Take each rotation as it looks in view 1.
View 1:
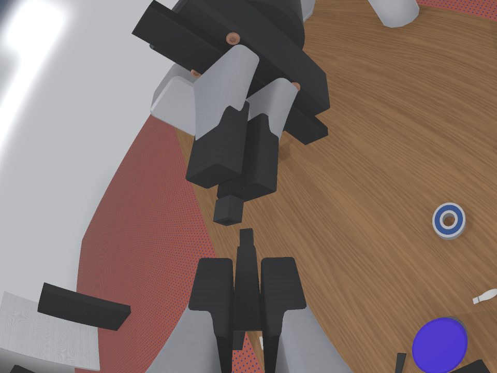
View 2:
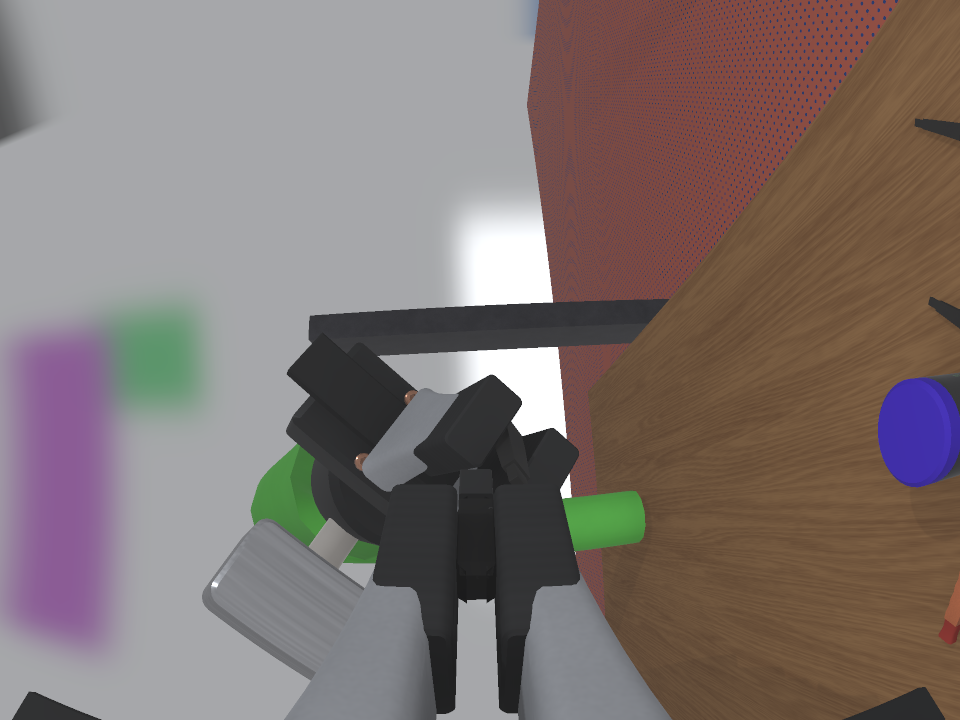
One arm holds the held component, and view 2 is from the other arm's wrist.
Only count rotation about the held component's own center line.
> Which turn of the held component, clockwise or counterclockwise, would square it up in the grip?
Clockwise

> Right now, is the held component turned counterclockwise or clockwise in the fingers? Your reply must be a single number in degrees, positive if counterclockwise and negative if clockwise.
+12
